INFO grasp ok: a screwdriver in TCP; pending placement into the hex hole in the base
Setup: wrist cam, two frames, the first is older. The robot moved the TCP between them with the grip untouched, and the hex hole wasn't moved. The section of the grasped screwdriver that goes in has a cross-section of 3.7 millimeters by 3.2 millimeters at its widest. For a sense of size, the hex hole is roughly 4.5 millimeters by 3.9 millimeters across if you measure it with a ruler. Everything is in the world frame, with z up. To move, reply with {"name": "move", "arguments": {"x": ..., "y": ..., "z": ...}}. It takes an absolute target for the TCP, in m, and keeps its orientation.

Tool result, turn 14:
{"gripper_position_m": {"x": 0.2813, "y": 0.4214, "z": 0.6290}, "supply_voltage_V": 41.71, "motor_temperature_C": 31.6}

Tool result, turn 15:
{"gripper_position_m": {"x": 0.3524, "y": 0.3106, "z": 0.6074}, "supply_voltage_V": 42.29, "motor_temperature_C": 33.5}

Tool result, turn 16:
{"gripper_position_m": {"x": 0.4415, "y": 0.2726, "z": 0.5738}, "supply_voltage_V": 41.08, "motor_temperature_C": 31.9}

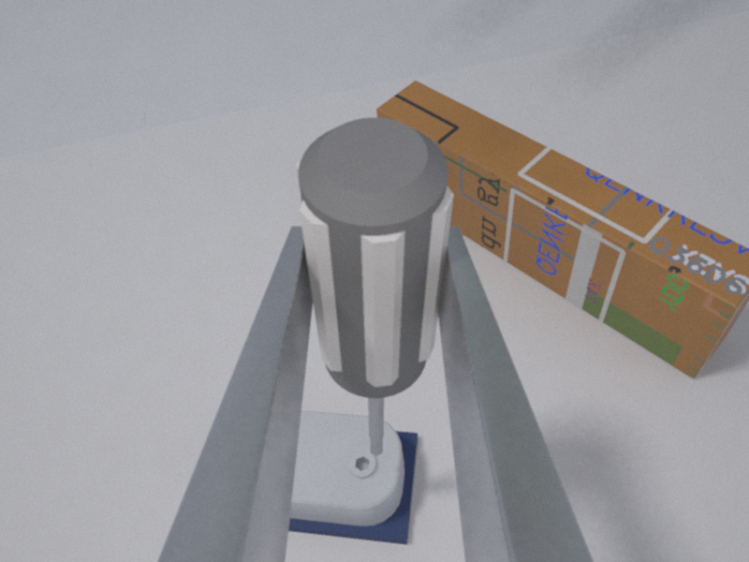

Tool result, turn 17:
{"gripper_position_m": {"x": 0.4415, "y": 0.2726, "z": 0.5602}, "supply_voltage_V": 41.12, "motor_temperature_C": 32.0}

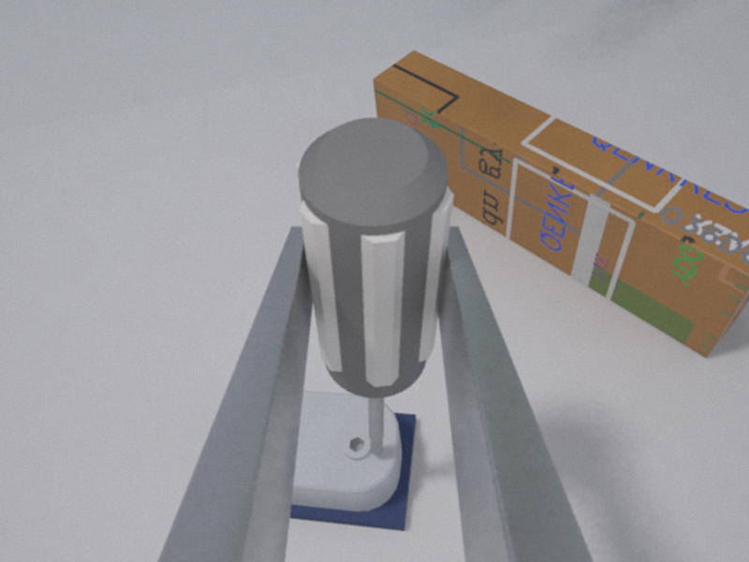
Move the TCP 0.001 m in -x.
{"name": "move", "arguments": {"x": 0.4405, "y": 0.2726, "z": 0.5602}}
